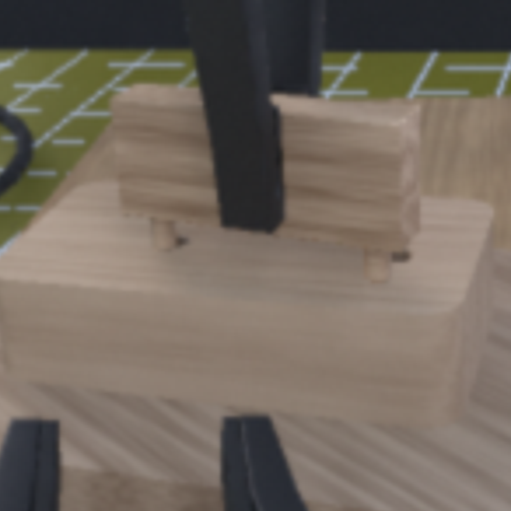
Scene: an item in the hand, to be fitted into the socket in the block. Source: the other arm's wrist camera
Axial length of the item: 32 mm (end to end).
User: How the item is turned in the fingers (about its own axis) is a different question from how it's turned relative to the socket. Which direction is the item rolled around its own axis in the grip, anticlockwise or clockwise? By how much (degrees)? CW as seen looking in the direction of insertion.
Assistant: 1° clockwise
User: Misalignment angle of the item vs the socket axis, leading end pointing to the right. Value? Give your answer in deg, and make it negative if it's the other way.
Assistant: -1
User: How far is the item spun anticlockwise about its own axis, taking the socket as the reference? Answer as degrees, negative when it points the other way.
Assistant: -8
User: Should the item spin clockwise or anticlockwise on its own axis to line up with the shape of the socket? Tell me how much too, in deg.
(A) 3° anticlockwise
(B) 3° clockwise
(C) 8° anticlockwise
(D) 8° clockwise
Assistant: C
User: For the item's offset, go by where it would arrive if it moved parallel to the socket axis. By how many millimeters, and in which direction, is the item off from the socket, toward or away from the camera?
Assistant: 7.2 mm toward the camera
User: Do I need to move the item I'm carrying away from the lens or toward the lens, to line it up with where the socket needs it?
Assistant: I need to move it away from the lens.
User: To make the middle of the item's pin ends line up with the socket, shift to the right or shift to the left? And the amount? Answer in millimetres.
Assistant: 3.3 mm right
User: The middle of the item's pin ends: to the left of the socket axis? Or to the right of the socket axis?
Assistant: left
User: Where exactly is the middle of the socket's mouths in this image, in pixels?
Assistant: [283, 247]
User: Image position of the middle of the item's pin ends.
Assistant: [267, 262]
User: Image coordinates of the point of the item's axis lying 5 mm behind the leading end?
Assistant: [265, 238]
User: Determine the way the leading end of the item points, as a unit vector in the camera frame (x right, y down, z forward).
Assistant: [0.09, 0.92, 0.38]
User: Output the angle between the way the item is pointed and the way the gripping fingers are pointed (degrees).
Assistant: 0
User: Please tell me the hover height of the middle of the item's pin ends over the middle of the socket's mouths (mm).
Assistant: 0.4
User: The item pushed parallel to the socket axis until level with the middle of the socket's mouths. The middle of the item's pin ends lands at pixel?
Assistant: [267, 264]
